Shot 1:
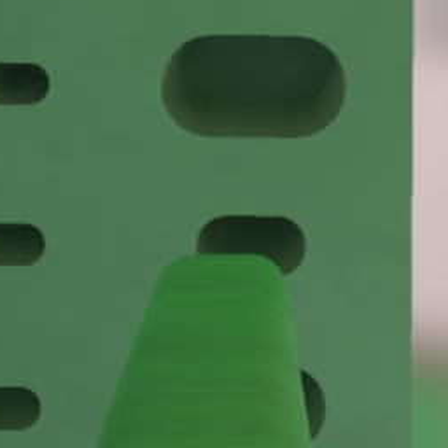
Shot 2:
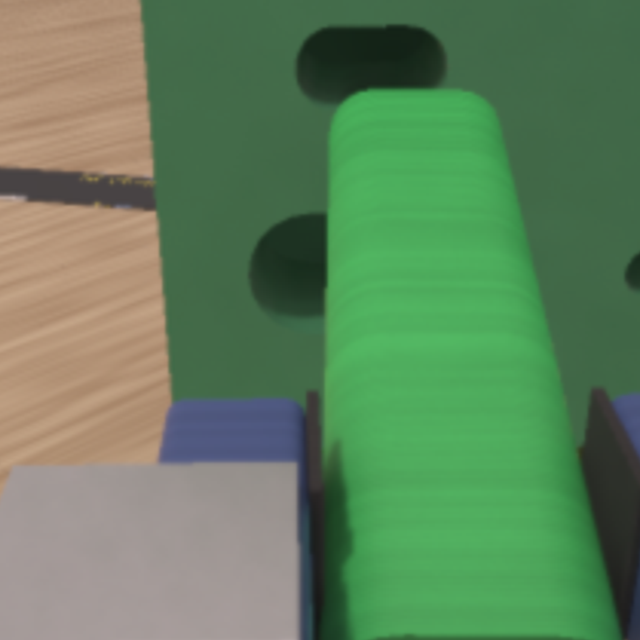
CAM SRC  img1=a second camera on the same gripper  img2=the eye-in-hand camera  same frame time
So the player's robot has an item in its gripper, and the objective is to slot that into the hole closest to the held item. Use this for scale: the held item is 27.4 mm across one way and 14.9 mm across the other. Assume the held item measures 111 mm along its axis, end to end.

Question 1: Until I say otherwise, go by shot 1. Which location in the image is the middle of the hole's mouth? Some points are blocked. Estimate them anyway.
(251, 246)
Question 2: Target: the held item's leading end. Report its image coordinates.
(221, 292)
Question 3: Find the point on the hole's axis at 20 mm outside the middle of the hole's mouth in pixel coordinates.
(248, 286)
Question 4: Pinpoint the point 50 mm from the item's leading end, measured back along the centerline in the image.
(206, 427)
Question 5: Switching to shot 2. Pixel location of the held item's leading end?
(414, 134)
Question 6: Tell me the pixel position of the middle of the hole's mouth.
(371, 69)
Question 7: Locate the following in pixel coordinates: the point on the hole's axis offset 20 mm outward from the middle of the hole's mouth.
(378, 99)
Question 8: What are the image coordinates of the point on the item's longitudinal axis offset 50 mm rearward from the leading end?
(433, 306)
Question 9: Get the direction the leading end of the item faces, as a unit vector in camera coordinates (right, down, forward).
[0.01, -0.65, 0.76]
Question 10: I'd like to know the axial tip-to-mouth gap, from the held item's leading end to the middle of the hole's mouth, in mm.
29.1 mm
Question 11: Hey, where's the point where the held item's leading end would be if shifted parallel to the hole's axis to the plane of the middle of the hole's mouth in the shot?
(400, 87)
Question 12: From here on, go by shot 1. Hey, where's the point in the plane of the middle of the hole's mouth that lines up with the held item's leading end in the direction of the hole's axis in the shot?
(229, 232)
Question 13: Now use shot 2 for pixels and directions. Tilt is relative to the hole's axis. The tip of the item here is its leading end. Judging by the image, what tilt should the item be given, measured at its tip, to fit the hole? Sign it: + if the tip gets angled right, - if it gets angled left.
-1.9°
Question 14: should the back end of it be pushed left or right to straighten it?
right
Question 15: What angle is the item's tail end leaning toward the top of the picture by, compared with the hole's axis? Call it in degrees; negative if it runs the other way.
-8.6
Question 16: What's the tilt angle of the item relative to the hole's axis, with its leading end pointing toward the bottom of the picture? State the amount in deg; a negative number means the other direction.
-8.6
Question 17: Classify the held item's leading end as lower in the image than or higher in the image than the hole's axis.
lower
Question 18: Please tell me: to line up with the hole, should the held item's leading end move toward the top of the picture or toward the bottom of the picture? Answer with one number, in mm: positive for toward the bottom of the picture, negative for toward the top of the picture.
-3.3
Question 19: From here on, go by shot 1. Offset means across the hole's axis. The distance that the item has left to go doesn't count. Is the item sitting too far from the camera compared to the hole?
No
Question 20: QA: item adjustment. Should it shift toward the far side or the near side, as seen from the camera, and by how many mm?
Far side, 2.8 mm
